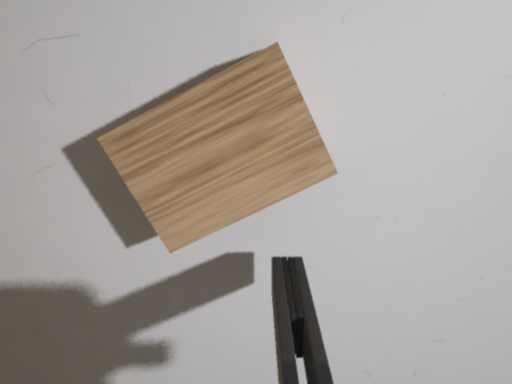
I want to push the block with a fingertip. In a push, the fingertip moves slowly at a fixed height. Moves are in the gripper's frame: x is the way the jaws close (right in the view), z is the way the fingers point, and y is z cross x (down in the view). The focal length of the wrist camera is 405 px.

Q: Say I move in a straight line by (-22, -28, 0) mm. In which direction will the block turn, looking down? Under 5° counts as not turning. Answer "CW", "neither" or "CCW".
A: CW

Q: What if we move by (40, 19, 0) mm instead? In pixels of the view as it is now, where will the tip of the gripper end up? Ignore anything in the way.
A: (406, 322)
